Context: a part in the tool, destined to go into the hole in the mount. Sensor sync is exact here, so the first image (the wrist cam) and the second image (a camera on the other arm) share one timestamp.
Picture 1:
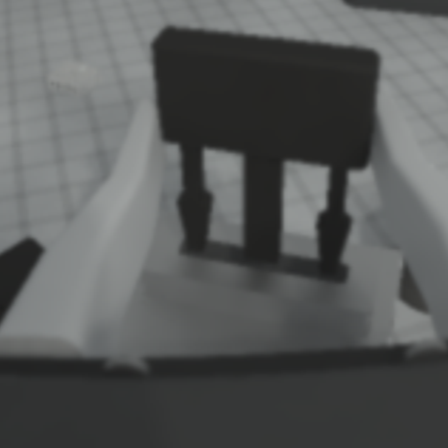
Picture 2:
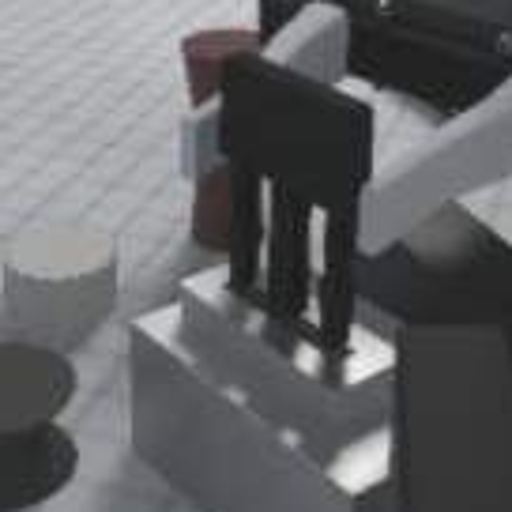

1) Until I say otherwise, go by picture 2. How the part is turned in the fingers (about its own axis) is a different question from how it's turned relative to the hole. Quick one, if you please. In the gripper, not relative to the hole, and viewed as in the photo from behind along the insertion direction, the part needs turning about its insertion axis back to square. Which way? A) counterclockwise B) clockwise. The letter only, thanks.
A
